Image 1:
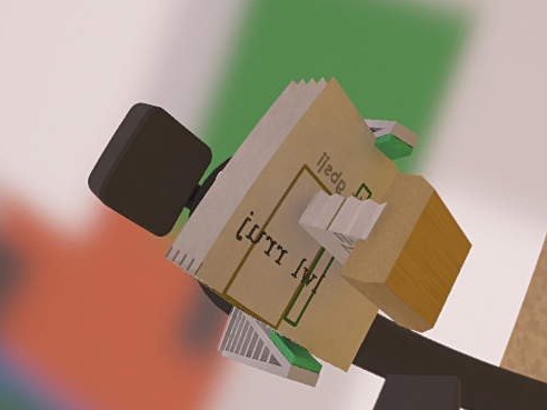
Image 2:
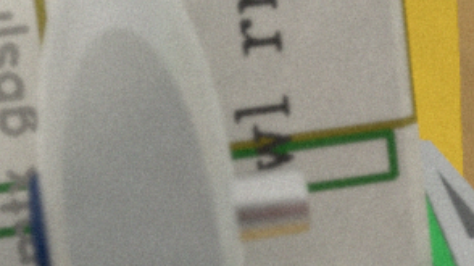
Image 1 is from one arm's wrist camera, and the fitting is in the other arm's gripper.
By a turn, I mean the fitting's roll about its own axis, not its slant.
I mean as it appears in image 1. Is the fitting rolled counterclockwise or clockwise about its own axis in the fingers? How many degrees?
12° clockwise

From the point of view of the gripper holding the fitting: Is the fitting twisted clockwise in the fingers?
no

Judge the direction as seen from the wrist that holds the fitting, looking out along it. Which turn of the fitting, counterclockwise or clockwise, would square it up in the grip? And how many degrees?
12° clockwise

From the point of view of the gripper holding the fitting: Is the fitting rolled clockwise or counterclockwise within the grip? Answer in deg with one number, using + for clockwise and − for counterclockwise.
-12
